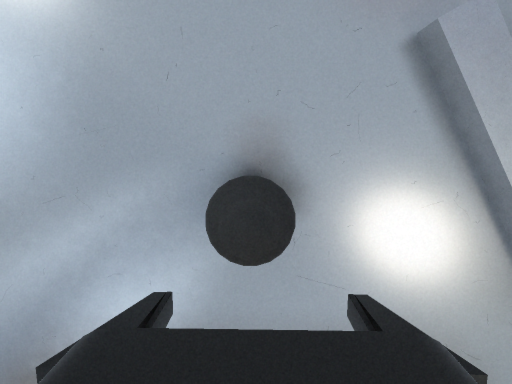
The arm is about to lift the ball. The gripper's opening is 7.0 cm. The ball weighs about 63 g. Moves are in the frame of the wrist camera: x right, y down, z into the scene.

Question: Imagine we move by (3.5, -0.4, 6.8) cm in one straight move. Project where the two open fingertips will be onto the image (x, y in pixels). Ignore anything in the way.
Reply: (259, 256) and (372, 257)

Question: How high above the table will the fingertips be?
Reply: 4.3 cm

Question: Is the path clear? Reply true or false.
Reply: false
